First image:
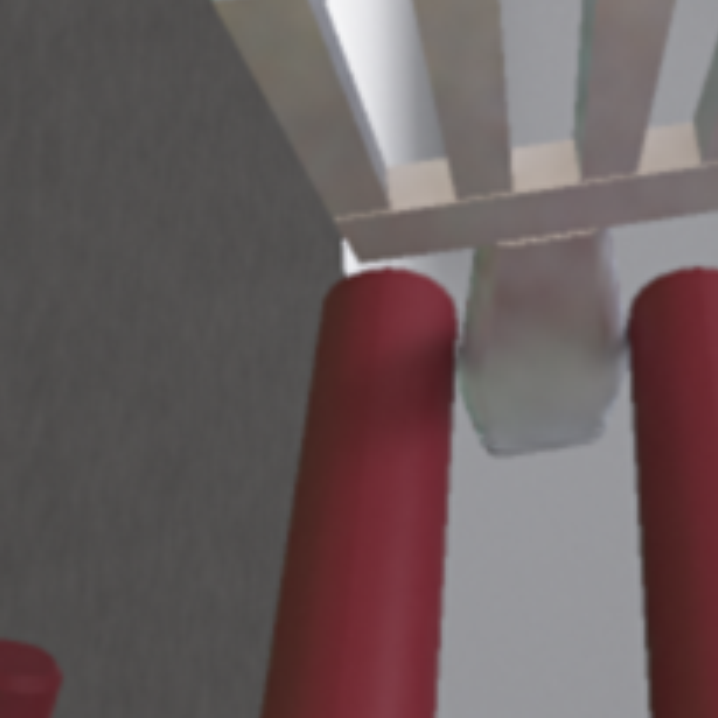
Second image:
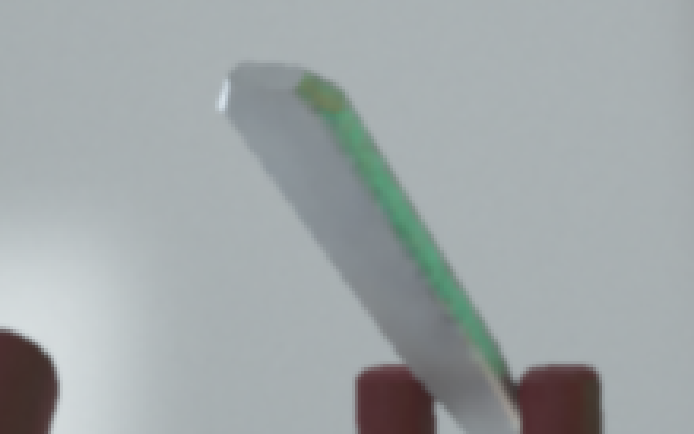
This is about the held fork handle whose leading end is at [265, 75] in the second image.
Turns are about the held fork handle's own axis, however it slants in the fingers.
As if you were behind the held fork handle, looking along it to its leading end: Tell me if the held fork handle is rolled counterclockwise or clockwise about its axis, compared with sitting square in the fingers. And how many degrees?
counterclockwise, 9°
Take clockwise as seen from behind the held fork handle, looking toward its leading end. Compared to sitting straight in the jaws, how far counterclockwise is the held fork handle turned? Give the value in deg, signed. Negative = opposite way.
9
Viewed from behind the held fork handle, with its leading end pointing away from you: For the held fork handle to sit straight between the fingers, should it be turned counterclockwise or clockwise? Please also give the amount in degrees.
clockwise, 9°
